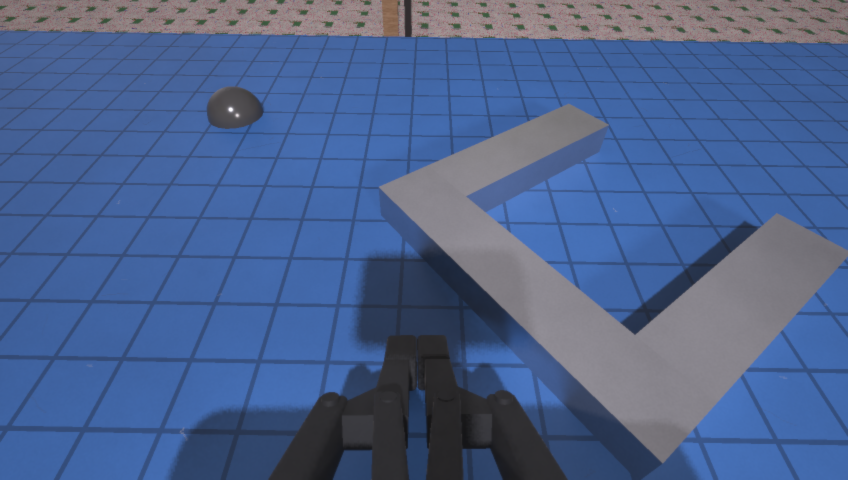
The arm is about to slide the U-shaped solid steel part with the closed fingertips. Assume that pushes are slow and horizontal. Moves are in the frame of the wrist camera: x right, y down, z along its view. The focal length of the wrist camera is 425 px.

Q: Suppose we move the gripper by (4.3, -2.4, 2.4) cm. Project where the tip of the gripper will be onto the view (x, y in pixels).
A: (520, 278)

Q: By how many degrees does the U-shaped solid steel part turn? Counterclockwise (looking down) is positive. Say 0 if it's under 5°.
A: 0

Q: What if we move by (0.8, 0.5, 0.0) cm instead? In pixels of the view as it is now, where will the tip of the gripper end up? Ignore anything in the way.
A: (438, 364)

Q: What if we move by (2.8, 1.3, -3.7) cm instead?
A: (517, 432)

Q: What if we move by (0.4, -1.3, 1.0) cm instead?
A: (427, 310)
